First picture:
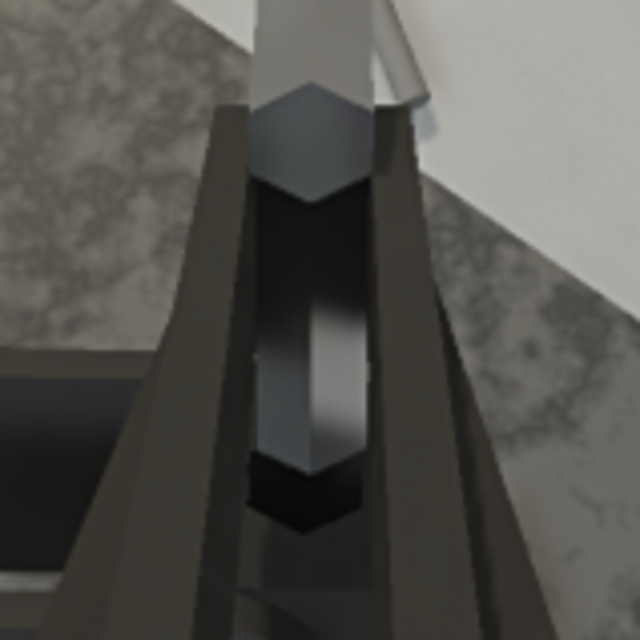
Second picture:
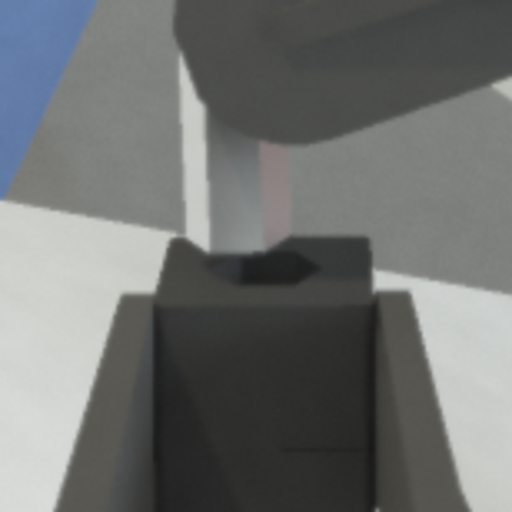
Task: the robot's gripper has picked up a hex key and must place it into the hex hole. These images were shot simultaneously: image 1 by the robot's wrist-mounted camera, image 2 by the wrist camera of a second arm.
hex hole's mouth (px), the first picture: (305, 479)
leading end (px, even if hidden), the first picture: (311, 430)
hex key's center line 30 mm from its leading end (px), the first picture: (313, 84)
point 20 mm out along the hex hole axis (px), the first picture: (311, 260)
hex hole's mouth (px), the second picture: (267, 268)
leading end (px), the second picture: (239, 242)
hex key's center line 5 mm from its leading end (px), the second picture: (237, 184)
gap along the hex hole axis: 2 mm
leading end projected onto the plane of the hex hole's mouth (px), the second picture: (239, 267)
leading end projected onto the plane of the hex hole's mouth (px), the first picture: (310, 453)
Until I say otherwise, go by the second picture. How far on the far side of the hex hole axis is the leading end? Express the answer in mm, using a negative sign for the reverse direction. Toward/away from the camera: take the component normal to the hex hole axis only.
0
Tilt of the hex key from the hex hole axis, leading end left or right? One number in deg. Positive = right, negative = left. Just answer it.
2
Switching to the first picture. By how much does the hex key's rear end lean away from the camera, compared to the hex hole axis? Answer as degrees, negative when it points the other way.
2
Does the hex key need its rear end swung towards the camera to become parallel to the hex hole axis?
yes
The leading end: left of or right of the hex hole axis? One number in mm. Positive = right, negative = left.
0
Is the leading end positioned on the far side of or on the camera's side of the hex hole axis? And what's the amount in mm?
far side, 2 mm
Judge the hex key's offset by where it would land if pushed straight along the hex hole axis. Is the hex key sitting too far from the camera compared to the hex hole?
Yes
